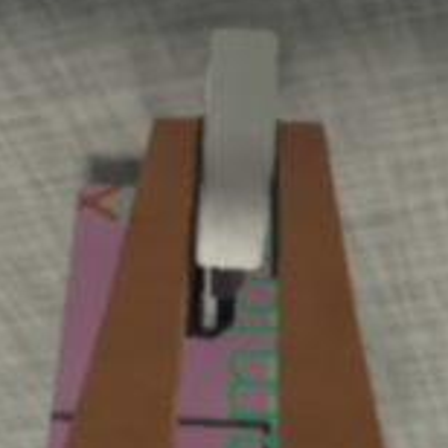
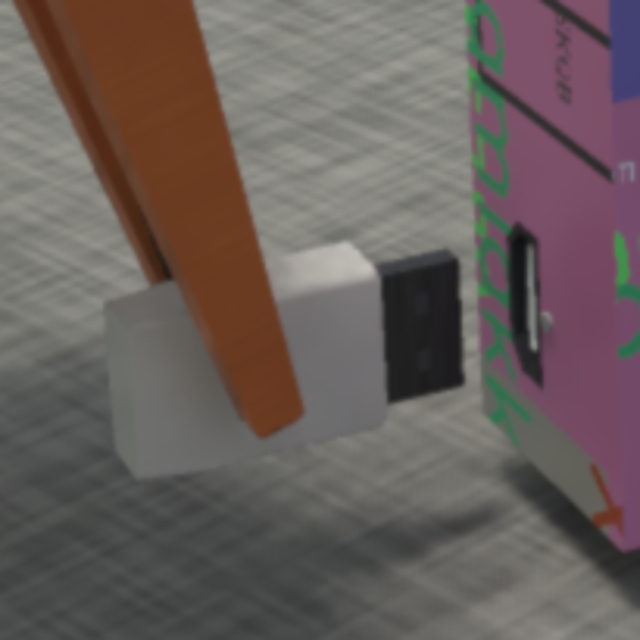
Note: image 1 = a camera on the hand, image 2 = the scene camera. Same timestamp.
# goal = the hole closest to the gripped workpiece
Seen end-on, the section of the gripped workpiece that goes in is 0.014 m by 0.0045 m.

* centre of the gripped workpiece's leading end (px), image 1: (227, 257)
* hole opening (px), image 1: (210, 289)
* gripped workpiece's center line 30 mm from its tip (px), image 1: (241, 105)
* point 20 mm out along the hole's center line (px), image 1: (212, 198)
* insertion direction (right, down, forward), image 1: [-0.01, 0.58, 0.81]
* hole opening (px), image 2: (524, 300)
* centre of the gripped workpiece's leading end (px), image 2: (454, 313)
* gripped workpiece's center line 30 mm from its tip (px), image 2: (165, 380)
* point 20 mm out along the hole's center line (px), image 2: (338, 347)
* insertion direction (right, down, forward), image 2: [0.90, -0.18, 0.39]
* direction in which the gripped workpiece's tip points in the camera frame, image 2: [0.92, -0.17, 0.36]
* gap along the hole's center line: 0.67 cm
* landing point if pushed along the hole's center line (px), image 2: (515, 297)
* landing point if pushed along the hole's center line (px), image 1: (226, 286)
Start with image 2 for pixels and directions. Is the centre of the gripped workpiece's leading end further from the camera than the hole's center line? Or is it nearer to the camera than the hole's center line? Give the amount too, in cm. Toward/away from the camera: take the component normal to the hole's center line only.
further, 0.22 cm
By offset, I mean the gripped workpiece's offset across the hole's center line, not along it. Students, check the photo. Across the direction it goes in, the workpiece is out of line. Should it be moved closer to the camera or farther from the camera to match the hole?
Closer
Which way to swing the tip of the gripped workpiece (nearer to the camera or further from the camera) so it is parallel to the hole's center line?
further
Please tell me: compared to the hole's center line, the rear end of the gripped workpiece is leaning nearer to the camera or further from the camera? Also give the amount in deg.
further, 2°
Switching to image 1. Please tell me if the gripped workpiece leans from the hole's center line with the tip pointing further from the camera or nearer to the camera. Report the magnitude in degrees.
0°
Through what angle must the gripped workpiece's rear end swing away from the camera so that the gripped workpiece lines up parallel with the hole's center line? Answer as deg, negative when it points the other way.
0
